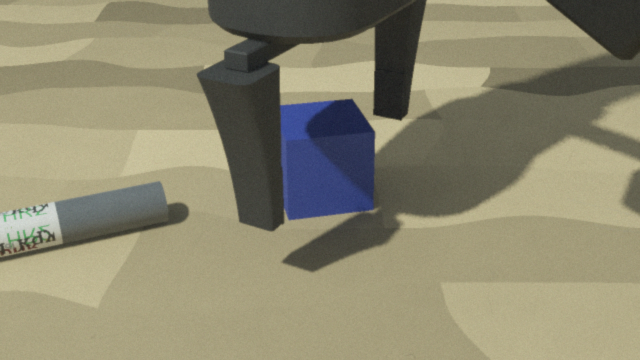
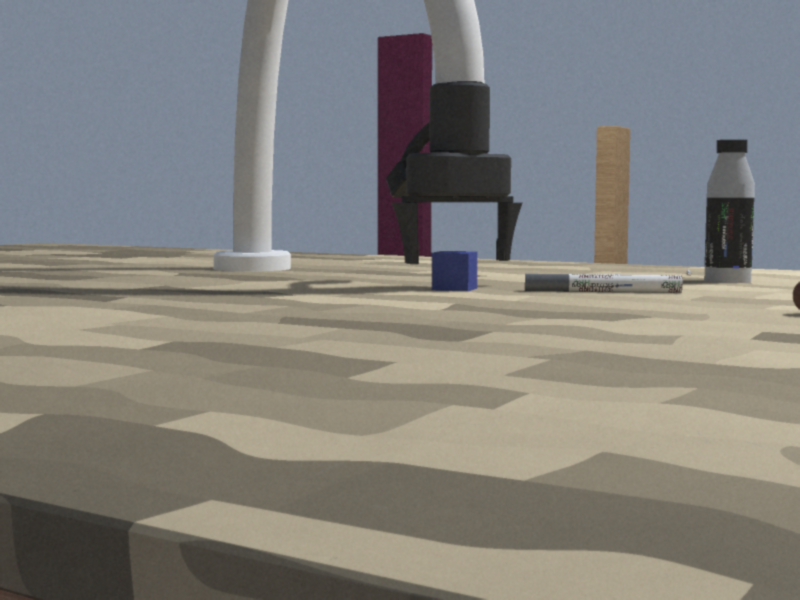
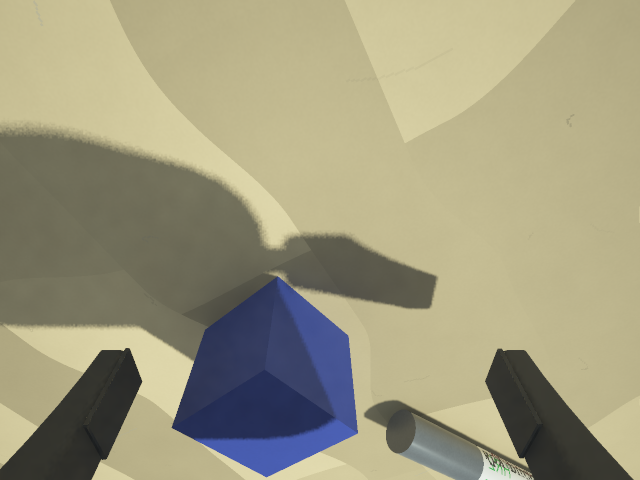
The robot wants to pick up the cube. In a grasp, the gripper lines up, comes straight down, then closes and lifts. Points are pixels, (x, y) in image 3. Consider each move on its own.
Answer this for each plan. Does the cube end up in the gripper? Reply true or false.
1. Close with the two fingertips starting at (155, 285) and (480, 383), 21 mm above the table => false
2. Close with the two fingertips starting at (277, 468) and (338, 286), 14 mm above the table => false
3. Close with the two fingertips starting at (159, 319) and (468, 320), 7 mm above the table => false
